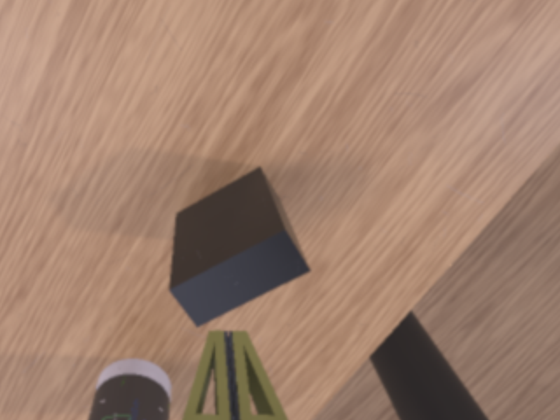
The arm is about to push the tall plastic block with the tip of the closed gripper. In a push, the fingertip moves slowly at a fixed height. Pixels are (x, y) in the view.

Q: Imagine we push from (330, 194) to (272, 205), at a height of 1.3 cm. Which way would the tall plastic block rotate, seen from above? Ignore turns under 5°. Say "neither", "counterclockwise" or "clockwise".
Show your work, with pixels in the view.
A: In the view, it goes mostly left.
The center of mass is at (232, 237). Projected to the push's height, it's at (228, 213).
The push's line passes through the center of mass.
Pushing left, through the center of mass, slides it with almost no turn.
Answer: neither
